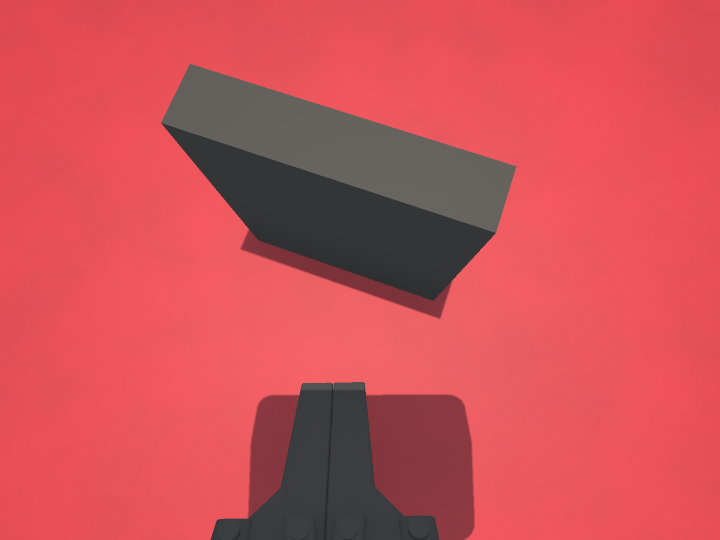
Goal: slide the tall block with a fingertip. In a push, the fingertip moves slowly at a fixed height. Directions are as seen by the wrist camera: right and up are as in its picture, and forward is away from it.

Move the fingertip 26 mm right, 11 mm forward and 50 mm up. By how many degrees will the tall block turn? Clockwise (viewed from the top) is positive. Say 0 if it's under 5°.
-36
